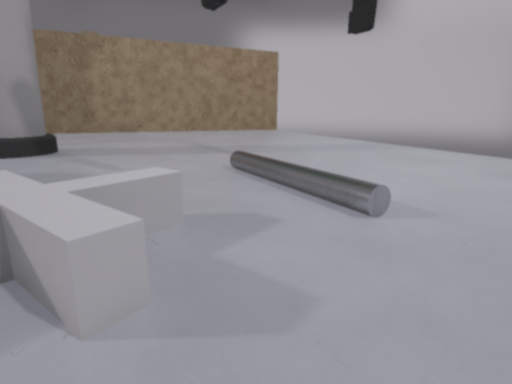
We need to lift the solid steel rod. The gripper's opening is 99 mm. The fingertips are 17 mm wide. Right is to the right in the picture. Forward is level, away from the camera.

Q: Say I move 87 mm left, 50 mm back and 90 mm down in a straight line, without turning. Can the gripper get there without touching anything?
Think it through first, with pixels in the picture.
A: Path of the gripper's tip: (297, 20) to (133, 185)
Height above the table: 102 mm to 12 mm
After 121 mm, a finger hits the cross-shaped piece at (7, 146).
Answer: No.
